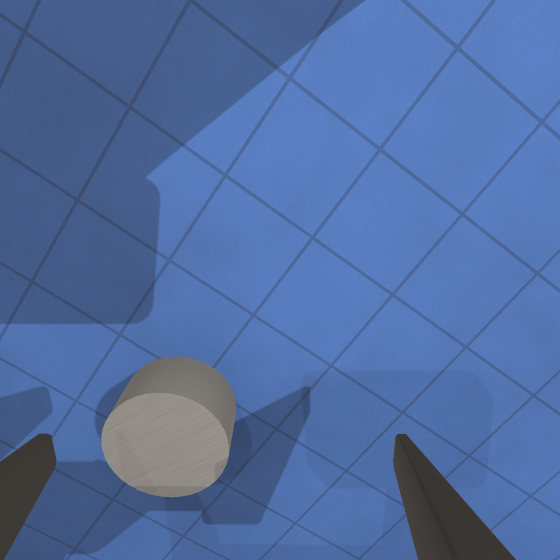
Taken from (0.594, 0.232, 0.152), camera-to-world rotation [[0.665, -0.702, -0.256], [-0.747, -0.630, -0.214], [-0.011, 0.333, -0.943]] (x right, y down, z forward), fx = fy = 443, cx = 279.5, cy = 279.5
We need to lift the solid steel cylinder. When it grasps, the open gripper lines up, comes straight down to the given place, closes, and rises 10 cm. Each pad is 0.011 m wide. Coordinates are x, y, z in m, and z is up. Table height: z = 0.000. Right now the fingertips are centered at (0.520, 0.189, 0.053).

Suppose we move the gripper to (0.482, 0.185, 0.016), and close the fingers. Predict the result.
It's held firmly, and lifts cleanly.
